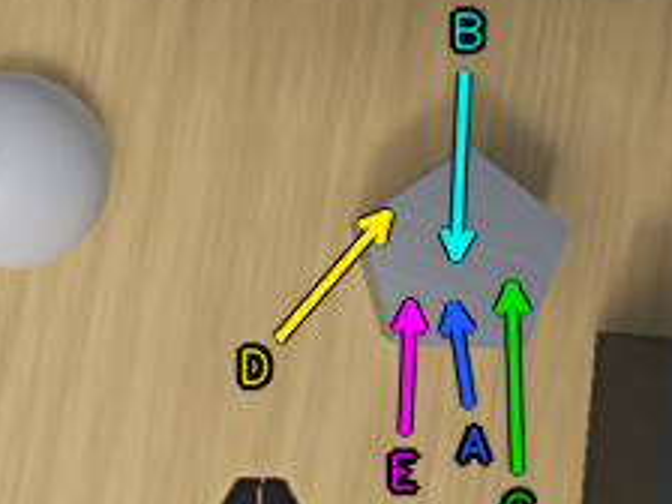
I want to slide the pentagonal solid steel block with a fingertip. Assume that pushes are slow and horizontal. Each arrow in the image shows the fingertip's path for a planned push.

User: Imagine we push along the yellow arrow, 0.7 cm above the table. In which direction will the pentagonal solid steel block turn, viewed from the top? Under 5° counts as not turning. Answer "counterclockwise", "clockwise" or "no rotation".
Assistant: clockwise
